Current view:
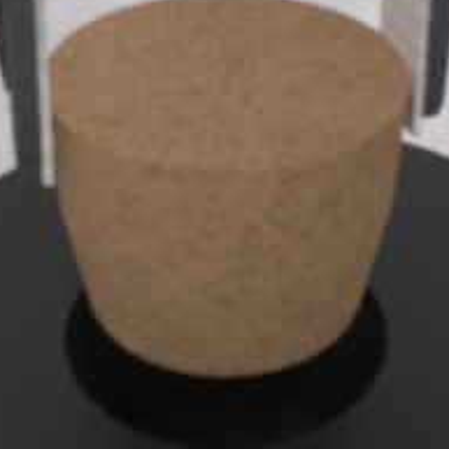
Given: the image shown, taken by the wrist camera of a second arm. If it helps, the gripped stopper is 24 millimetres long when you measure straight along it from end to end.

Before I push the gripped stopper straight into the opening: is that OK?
Yes. It's lined up and straight, so push it straight in.
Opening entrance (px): (226,324)
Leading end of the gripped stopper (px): (225,279)
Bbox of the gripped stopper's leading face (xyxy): [90, 201, 360, 374]
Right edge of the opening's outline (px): (386,324)
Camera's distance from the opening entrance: 13.0 cm
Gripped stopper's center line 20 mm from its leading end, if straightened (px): (225,103)
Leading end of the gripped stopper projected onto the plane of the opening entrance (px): (225,325)
